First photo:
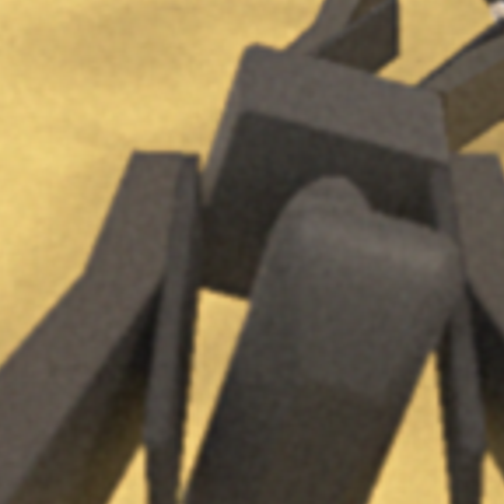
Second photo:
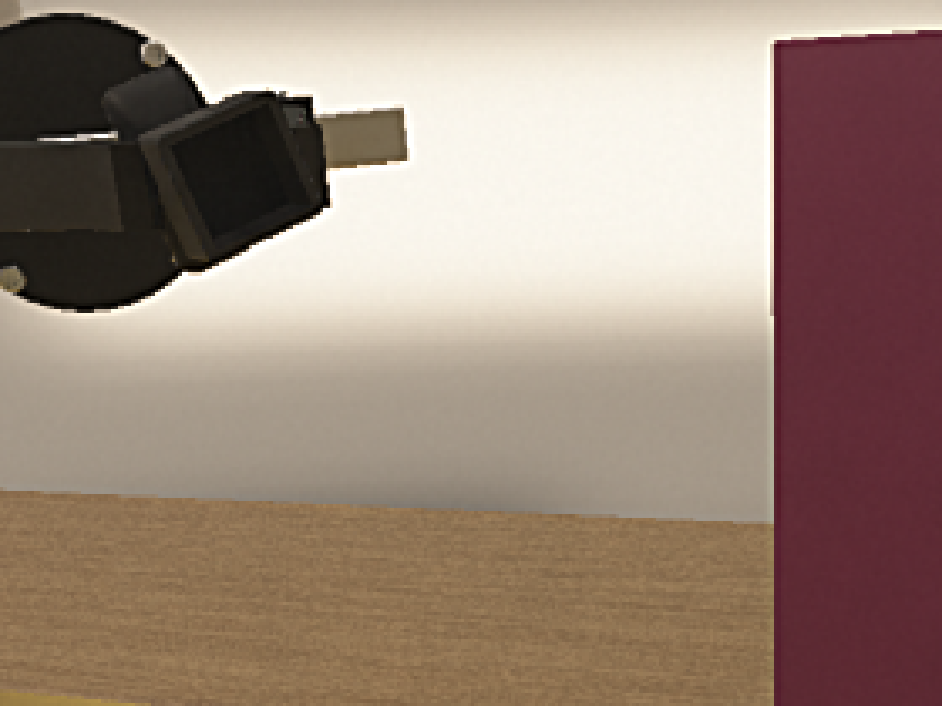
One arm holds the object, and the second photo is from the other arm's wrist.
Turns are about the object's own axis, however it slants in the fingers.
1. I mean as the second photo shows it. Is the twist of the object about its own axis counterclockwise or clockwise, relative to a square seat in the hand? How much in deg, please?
counterclockwise, 17°

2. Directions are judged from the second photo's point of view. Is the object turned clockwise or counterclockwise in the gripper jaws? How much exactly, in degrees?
counterclockwise, 17°

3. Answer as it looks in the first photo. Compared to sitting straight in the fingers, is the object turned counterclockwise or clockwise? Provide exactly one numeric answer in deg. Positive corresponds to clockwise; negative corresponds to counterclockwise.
17

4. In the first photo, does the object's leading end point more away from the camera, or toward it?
away

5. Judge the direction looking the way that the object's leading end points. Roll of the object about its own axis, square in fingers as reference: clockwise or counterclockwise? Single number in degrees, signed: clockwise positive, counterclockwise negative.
17
